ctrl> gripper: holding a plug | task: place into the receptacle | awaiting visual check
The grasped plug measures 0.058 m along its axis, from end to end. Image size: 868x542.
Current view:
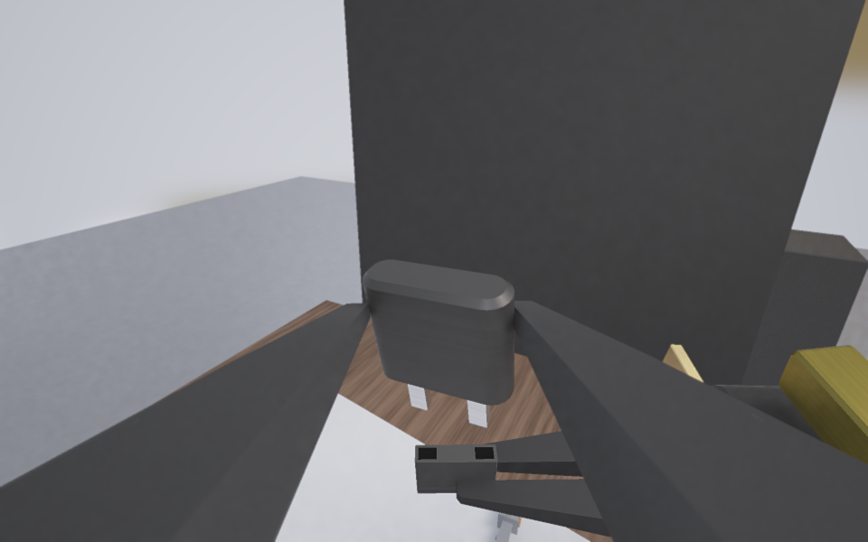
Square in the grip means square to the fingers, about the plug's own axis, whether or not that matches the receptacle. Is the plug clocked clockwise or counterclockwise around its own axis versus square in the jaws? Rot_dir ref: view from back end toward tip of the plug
clockwise
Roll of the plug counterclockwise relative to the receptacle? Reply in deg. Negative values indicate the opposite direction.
-23
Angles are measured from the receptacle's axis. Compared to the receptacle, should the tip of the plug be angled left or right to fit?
Left.
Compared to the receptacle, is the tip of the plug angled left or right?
Right.
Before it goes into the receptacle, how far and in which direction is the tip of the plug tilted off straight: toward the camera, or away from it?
3° toward the camera
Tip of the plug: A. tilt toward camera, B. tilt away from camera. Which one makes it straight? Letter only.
B
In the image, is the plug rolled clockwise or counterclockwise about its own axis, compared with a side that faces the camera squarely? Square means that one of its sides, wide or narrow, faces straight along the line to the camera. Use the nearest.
clockwise
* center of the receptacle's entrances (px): (455, 453)
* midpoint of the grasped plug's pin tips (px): (450, 412)
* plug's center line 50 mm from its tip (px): (436, 301)
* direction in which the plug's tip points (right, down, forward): [0.10, 0.83, 0.54]
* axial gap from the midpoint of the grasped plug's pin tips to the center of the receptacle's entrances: 25 mm
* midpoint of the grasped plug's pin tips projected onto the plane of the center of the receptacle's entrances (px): (449, 452)
